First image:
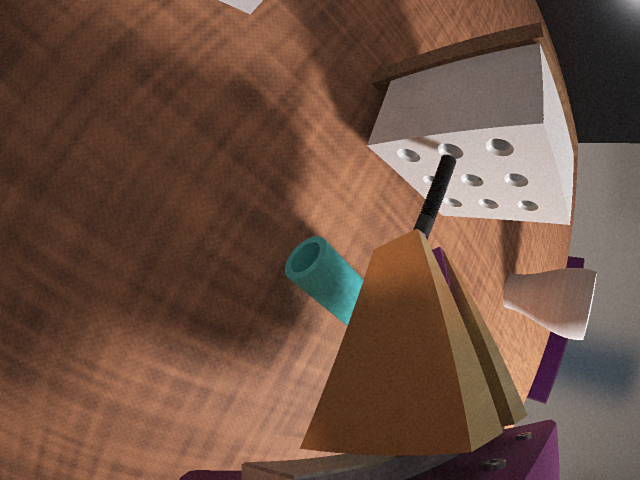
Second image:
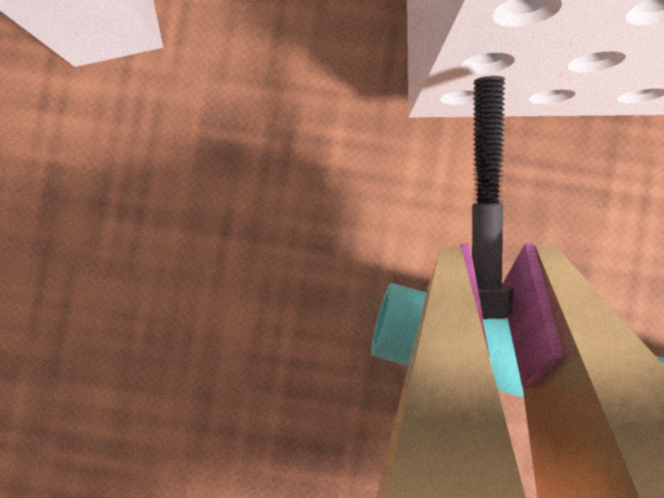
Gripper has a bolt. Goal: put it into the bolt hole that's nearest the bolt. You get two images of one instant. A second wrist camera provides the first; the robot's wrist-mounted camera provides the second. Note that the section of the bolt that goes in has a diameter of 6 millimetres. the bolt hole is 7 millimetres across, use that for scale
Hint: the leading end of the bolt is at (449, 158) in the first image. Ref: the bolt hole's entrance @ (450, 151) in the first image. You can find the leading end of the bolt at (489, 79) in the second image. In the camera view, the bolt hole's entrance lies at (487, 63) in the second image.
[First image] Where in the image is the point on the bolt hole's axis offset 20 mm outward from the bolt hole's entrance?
(438, 200)

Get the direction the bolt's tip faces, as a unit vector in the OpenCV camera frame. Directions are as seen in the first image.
[0.42, -0.91, 0.05]

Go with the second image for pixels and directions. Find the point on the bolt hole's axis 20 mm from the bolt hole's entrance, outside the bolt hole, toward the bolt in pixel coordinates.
(489, 168)

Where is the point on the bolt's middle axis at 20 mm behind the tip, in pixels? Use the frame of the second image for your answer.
(487, 185)

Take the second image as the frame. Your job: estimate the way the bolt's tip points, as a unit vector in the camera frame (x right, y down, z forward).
[-0.01, -1.00, -0.09]

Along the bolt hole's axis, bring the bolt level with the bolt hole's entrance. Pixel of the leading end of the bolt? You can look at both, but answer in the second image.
(488, 63)

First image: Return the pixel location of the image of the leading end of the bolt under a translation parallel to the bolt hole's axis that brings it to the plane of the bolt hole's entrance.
(450, 151)

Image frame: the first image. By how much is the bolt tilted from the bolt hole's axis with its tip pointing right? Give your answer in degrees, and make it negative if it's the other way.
6

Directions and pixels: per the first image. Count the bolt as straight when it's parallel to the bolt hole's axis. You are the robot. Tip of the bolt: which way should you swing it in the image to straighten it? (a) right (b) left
b

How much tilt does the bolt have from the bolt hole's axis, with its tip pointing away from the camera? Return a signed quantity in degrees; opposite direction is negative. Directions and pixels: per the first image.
-4
